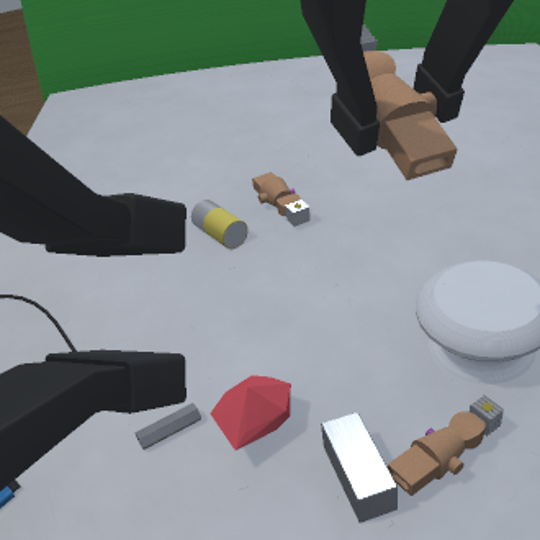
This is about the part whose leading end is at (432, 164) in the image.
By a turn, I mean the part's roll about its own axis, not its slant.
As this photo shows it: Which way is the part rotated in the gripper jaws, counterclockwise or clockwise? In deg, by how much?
Clockwise, 3°
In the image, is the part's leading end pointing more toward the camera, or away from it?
Toward
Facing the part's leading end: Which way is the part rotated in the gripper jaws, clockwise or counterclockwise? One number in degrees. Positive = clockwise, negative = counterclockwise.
3
